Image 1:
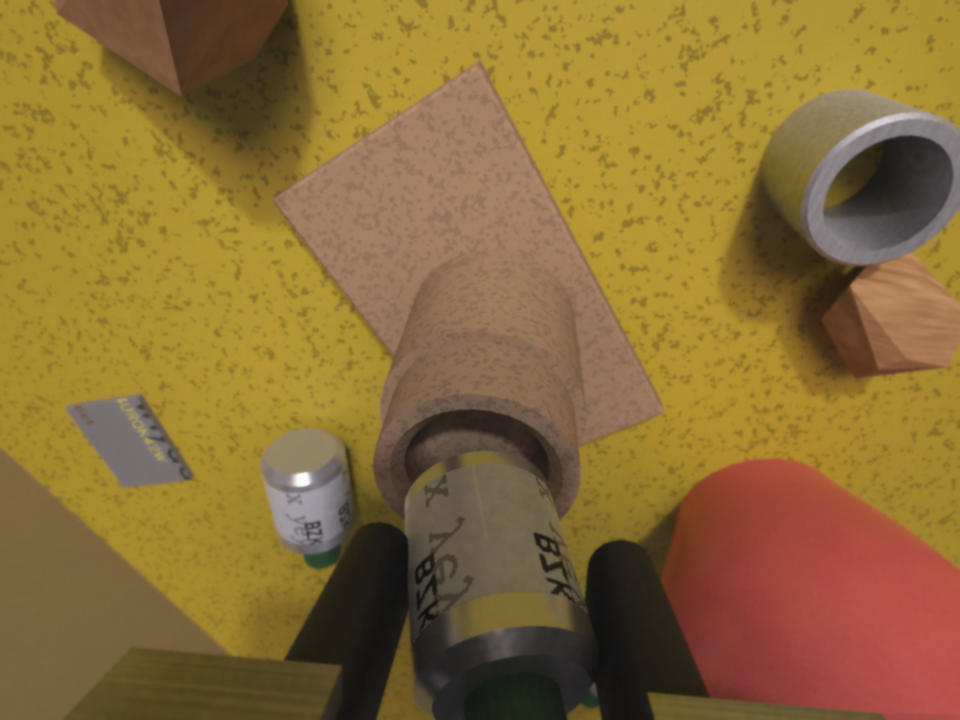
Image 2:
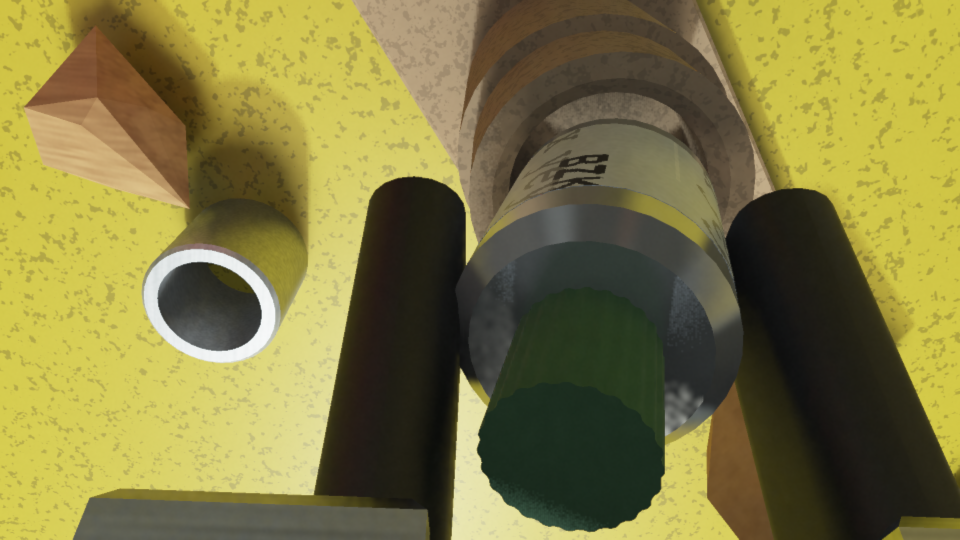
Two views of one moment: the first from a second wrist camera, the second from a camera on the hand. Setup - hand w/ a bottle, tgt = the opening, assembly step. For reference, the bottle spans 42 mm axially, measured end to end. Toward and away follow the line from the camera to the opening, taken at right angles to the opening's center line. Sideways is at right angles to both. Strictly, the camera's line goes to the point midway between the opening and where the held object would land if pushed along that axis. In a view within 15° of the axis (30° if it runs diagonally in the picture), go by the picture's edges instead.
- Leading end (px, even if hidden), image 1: [475, 494]
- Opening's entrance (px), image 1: [475, 477]
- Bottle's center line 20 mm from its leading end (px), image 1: [496, 613]
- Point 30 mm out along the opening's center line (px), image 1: [455, 659]
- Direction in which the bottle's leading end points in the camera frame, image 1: [-0.13, -0.57, 0.81]
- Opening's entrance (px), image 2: [610, 197]
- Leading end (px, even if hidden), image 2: [612, 211]
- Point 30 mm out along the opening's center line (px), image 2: [667, 337]
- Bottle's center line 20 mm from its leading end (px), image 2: [598, 290]
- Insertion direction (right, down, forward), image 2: [0.03, -0.46, 0.89]
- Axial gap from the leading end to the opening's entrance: 4 mm
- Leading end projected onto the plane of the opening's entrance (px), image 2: [607, 199]
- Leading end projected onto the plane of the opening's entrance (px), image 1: [477, 476]

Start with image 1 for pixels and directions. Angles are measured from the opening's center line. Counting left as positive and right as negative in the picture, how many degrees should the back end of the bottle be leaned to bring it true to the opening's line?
12°

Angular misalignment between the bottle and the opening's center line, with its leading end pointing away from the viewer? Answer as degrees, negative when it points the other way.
-1

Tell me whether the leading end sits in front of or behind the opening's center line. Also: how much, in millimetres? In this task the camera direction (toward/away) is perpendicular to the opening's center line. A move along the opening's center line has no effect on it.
0 mm

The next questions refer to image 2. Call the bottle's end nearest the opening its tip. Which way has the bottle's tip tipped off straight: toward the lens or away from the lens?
Away from the lens, by 7°.

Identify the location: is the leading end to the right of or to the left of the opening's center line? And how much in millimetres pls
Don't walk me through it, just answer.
0 mm

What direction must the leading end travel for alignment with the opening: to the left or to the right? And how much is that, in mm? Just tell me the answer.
0 mm
